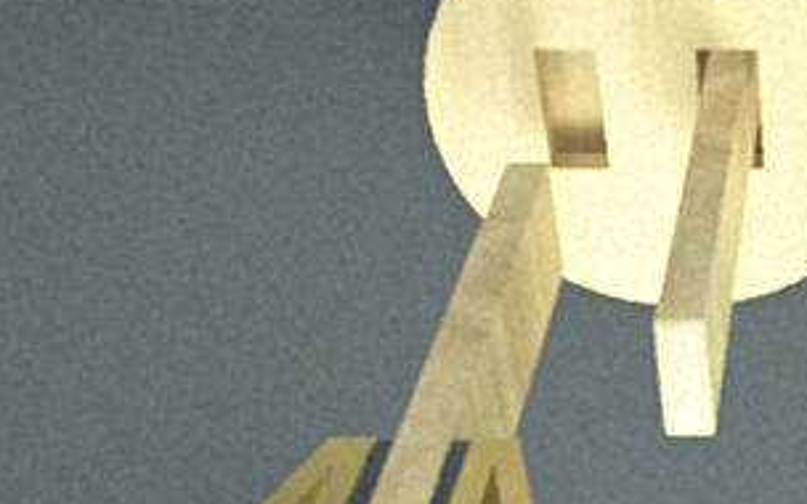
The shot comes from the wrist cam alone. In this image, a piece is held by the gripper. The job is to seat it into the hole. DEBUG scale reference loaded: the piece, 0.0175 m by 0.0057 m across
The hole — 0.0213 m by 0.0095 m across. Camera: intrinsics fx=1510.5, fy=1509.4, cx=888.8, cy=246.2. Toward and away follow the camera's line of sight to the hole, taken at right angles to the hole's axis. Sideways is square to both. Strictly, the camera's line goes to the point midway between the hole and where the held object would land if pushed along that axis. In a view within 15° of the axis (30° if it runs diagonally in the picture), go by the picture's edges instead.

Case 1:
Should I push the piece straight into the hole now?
Yes. It's lined up and straight, so push it straight in.

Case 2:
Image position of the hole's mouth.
(572, 110)

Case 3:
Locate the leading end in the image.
(537, 213)

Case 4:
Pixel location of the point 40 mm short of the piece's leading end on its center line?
(471, 403)

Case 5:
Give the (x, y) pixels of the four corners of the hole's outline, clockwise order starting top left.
(532, 48), (595, 48), (610, 169), (550, 169)

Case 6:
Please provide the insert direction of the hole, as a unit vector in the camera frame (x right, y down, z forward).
[0.00, -0.57, 0.82]

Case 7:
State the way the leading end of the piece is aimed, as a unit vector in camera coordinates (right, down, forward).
[0.00, -0.57, 0.82]

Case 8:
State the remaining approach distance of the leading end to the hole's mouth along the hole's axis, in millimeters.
28.5 mm

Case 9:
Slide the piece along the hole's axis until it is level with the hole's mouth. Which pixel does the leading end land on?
(572, 110)

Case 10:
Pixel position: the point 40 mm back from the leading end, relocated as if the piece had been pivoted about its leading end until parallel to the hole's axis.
(471, 403)
